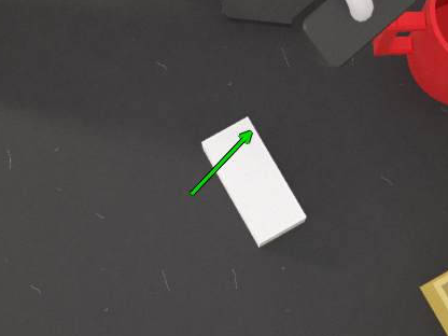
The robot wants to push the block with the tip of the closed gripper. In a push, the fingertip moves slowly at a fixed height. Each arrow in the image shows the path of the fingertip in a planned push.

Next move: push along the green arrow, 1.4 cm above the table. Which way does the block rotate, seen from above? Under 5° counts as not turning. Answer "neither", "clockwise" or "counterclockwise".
clockwise
